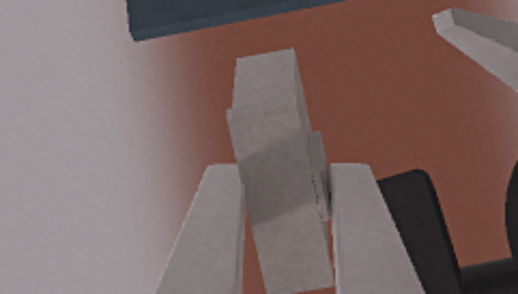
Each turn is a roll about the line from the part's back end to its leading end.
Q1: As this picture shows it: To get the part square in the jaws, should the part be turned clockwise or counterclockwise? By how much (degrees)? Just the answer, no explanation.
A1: clockwise, 11°
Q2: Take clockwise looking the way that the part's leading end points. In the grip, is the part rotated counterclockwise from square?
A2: yes
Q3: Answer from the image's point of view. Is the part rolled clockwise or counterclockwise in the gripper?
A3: counterclockwise
